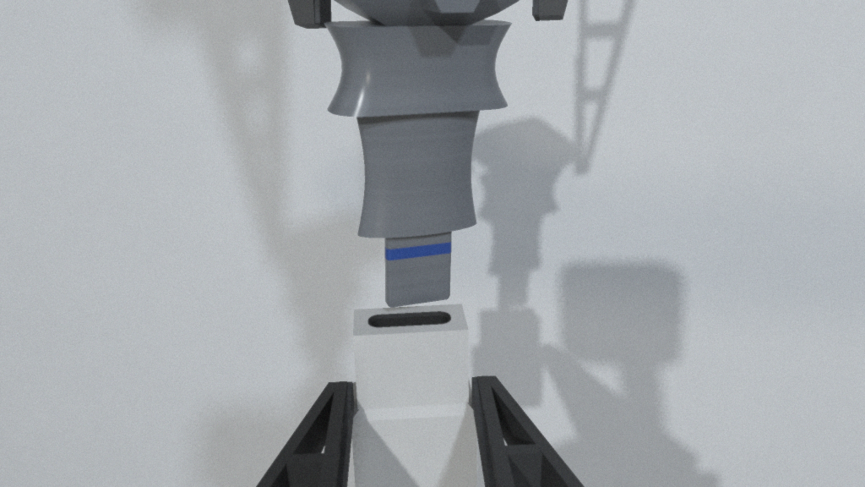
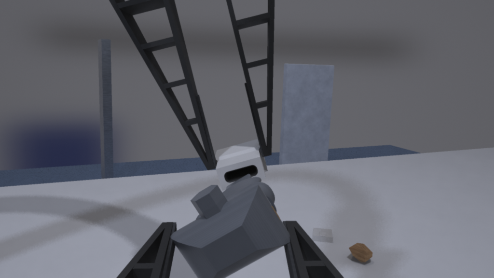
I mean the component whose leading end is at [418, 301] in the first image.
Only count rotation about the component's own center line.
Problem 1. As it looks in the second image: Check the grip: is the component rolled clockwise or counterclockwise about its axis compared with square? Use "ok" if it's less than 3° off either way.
Counterclockwise

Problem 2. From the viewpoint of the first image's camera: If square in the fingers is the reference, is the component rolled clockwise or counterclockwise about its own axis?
Counterclockwise
